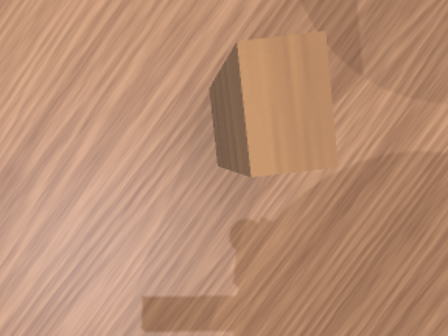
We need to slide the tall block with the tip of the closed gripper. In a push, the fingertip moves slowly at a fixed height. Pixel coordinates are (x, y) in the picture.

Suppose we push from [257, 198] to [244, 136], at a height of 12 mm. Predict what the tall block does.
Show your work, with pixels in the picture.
In the picture, it goes mostly up.
The center of mass is at [256, 117]. Projected to the push's height, it's at [241, 123].
The push's line passes through the center of mass.
Pushing up, through the center of mass, slides it with almost no turn.
Answer: It slides along with almost no turn.
